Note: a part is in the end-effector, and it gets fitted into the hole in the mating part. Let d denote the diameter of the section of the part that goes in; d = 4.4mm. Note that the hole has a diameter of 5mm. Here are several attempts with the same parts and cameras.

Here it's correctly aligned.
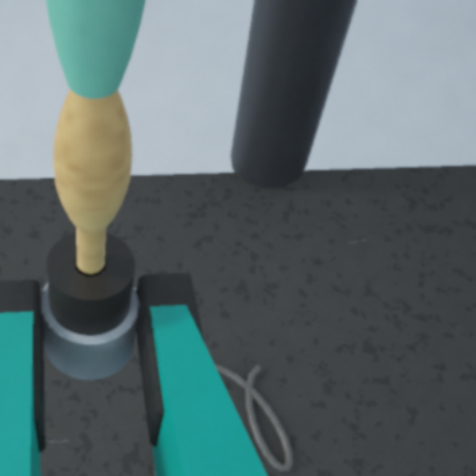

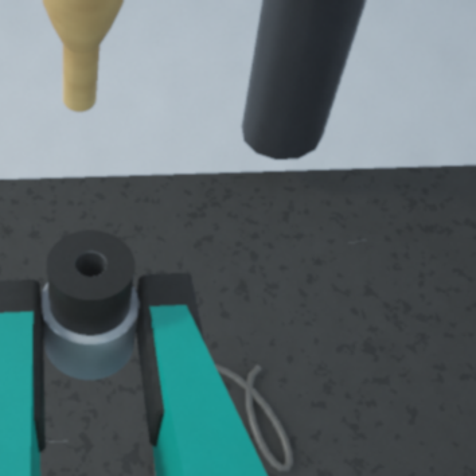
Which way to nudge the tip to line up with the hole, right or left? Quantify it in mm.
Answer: right, 1.8 mm

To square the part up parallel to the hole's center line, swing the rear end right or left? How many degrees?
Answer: left, 2°

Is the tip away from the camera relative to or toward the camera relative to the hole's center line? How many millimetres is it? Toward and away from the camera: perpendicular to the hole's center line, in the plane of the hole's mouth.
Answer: away, 4.5 mm

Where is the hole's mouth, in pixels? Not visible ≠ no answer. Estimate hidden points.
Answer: (90, 263)

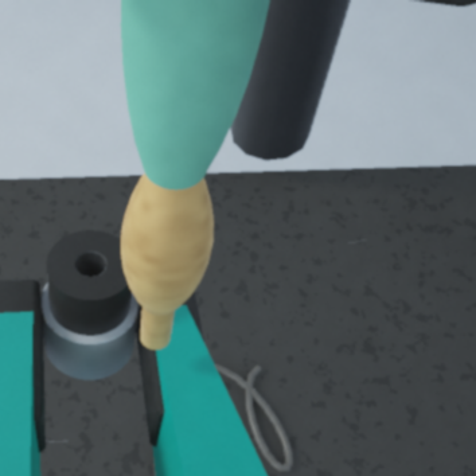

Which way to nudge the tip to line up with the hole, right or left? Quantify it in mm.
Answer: left, 10.9 mm

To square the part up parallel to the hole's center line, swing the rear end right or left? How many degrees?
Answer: right, 2°

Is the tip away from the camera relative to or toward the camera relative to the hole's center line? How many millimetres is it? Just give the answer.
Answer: toward, 13.9 mm

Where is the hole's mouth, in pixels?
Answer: (90, 263)

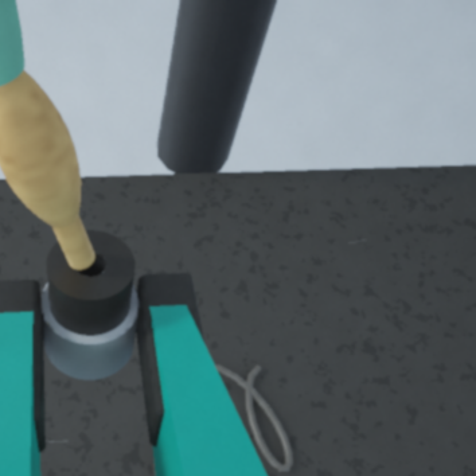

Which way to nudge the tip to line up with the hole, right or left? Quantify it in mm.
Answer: right, 1.4 mm

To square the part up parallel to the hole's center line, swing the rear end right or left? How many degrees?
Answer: right, 17°

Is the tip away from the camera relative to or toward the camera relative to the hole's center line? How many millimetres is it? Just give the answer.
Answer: away, 0.2 mm

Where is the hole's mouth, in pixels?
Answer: (90, 263)
